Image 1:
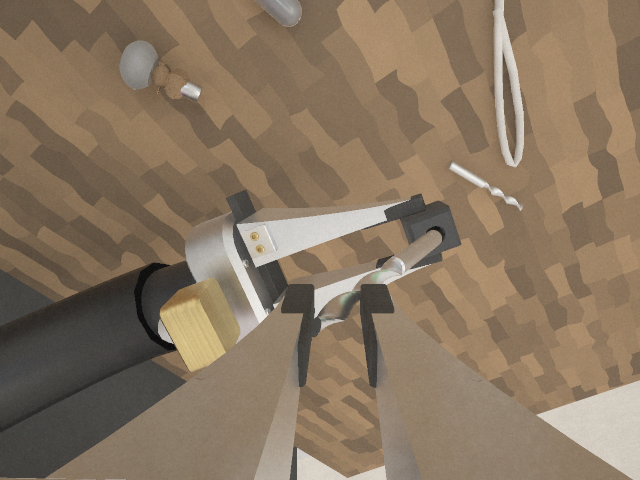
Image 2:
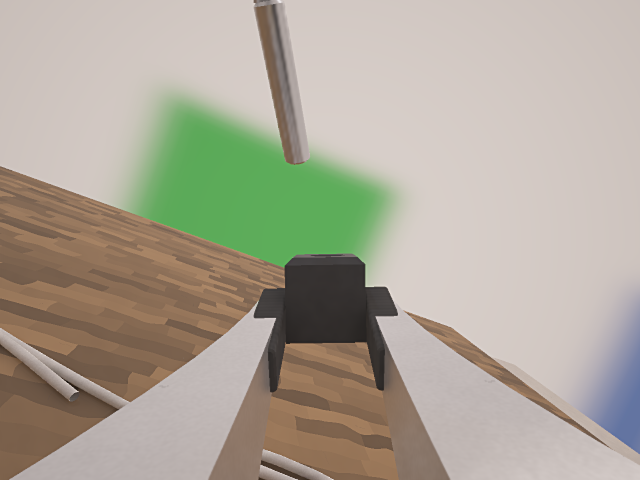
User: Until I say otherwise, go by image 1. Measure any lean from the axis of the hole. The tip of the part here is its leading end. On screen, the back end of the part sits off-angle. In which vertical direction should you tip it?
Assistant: Up

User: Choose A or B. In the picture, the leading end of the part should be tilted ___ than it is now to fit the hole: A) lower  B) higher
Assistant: A

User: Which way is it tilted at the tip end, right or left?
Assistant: right

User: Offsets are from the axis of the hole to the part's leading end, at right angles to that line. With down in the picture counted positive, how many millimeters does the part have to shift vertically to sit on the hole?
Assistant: 5.7 mm

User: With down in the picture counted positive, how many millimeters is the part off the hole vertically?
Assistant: -5.7 mm

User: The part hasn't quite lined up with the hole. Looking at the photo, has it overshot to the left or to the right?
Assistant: It has overshot to the left.

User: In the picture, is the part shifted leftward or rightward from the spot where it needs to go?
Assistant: It's shifted leftward.
